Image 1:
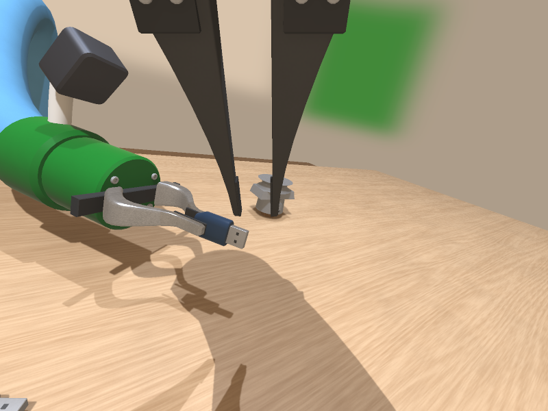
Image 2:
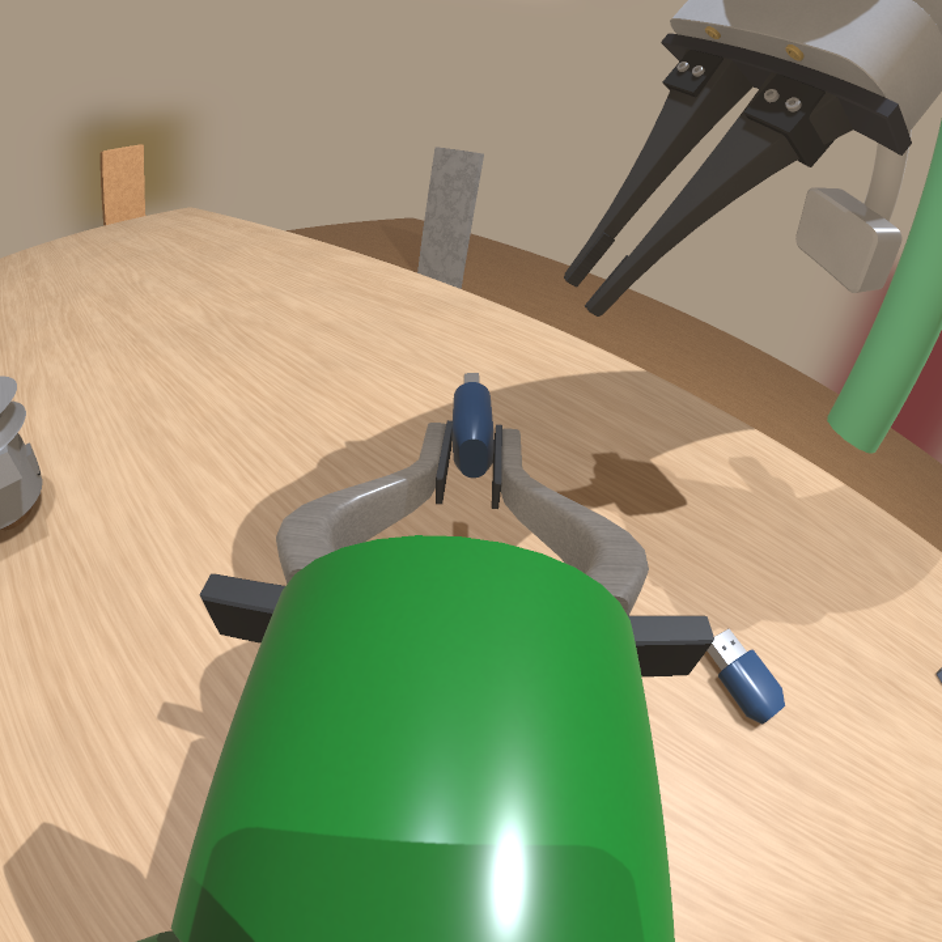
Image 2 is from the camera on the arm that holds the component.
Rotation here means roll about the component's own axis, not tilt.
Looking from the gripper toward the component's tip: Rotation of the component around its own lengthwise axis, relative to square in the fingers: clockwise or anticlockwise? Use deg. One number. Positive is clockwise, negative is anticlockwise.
-5
